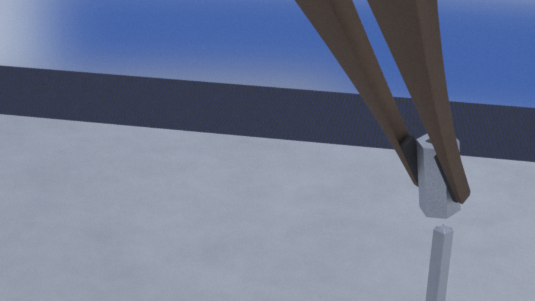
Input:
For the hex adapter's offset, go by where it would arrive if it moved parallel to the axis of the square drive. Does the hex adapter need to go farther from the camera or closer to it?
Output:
Farther from the camera, by 37.6 mm.

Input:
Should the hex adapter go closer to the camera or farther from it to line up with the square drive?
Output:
Farther

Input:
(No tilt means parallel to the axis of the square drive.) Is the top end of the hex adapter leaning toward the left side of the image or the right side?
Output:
Left side

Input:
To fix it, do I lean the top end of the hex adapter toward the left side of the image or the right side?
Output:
Right side

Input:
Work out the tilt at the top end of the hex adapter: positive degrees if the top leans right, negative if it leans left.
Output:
-7°

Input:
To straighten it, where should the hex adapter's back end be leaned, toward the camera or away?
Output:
It should be leaned away from the camera.

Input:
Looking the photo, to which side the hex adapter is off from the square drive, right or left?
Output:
Left

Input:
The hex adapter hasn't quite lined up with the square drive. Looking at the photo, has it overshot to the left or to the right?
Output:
It has overshot to the left.
